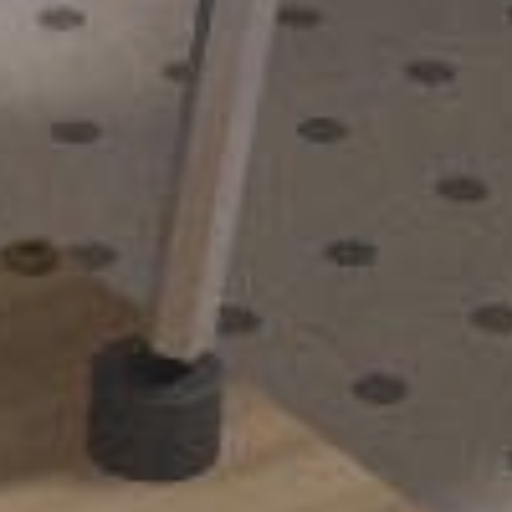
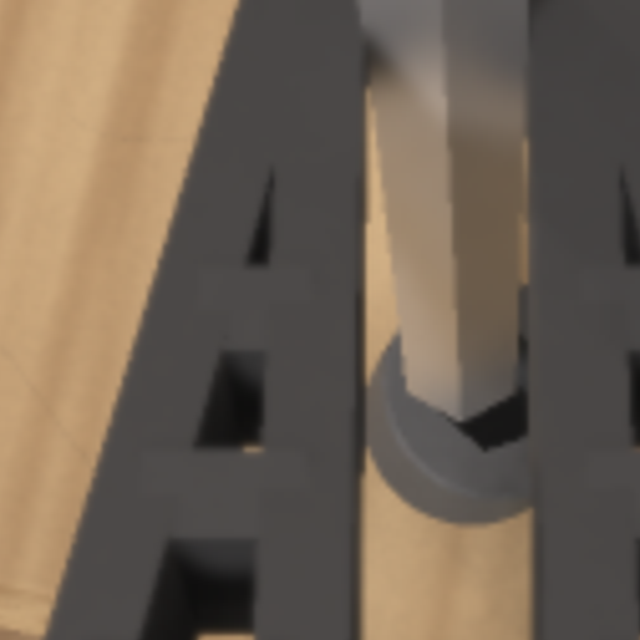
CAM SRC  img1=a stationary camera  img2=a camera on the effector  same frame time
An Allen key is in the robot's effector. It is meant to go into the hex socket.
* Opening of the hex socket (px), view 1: (157, 366)
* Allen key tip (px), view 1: (176, 341)
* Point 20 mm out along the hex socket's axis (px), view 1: (164, 208)
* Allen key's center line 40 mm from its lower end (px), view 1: (230, 44)
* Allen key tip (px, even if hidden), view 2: (461, 363)
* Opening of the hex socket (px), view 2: (495, 386)
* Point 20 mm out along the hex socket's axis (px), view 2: (554, 316)
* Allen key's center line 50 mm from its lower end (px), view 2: (449, 81)
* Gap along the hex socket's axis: 5 mm
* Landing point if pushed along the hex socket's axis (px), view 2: (450, 379)
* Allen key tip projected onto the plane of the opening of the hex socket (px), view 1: (174, 378)
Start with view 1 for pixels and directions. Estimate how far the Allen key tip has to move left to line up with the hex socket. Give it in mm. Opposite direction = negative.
2
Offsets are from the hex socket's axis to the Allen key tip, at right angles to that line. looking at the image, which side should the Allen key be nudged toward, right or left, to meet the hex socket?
left
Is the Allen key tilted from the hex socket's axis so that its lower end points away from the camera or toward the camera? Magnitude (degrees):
Away, 8 degrees
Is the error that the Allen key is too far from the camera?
No
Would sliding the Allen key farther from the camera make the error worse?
No
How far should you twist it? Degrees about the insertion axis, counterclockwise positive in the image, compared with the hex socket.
-10
